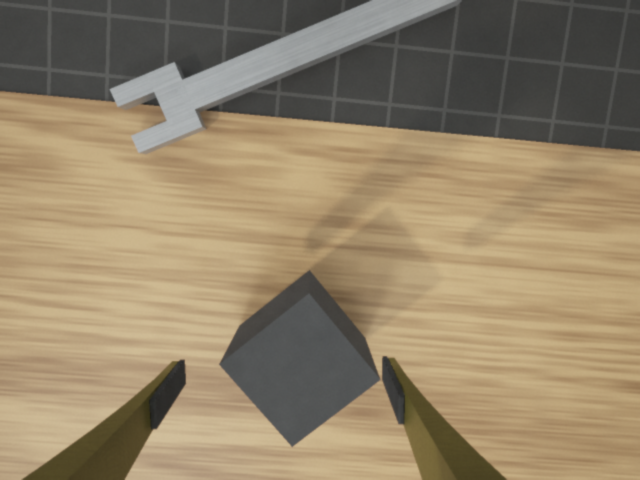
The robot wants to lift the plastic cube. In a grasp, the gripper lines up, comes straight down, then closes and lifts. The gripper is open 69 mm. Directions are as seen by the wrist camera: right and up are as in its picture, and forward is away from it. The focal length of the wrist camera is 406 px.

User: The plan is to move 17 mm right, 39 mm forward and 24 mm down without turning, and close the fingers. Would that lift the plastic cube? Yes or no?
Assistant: No

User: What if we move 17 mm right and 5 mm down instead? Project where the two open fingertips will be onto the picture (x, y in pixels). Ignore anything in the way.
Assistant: (235, 384) and (431, 381)
